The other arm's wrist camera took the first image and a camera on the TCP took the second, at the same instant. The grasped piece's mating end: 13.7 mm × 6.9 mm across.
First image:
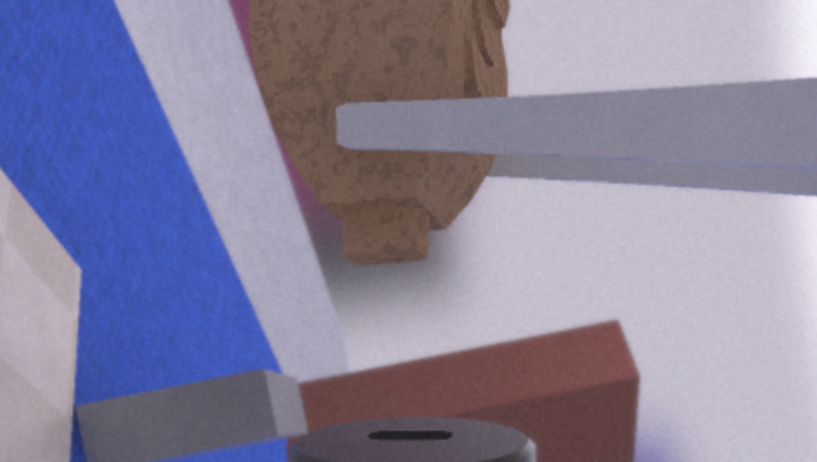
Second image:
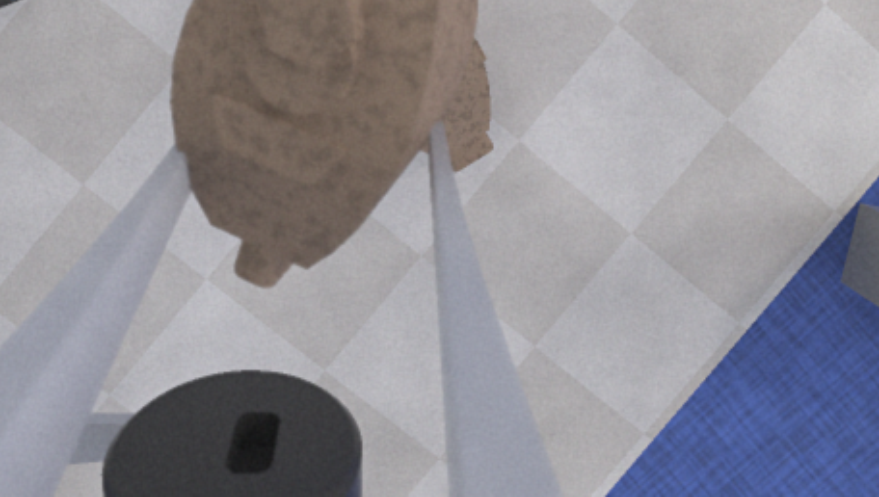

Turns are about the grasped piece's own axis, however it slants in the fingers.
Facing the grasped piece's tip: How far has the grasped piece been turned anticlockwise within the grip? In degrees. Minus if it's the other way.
15.8
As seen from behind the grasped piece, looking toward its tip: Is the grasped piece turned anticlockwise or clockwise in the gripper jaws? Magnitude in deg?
Clockwise, 15.8°
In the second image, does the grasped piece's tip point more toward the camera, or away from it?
Away
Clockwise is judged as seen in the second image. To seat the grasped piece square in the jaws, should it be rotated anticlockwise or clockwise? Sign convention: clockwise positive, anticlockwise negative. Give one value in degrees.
-15.8
